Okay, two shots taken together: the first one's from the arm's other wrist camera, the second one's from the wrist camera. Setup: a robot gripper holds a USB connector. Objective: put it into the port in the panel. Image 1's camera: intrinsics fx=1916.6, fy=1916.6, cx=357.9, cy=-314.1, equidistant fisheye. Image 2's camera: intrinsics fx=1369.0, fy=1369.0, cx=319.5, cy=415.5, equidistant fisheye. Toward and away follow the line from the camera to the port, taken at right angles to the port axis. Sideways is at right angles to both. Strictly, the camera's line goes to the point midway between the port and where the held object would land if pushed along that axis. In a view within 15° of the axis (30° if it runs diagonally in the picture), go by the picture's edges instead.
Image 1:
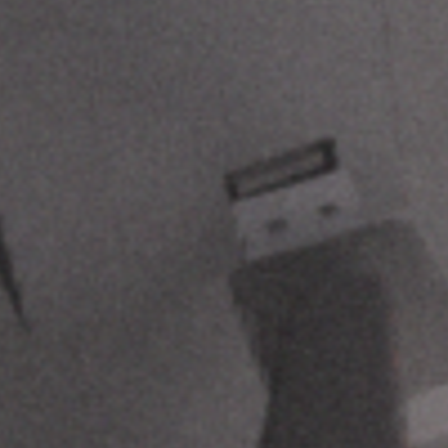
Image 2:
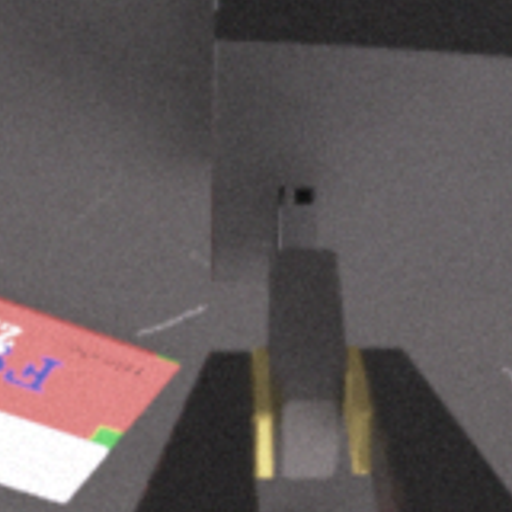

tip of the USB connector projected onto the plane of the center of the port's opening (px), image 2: [296, 212]
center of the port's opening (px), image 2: [294, 219]
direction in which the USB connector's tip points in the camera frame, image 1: [-0.29, -0.33, 0.90]
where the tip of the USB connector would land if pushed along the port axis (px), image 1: [269, 175]
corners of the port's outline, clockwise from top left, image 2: [278, 185], [315, 187], [309, 251], [274, 250]
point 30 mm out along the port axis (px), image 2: [291, 403]
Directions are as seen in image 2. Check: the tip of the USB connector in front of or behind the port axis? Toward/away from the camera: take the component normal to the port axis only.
in front
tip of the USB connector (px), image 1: [290, 203]
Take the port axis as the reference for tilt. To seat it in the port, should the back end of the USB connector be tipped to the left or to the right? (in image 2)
left
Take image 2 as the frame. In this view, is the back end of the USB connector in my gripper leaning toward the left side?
No
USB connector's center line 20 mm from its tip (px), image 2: [303, 348]
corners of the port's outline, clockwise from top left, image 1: [224, 173], [334, 134], [338, 170], [230, 209]
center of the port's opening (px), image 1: [282, 172]
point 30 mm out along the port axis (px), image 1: [416, 348]
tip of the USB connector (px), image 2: [295, 241]
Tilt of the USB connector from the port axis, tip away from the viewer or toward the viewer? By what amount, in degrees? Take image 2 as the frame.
8° away
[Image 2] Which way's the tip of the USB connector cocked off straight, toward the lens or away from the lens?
Away
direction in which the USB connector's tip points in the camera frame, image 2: [-0.06, -0.72, 0.69]
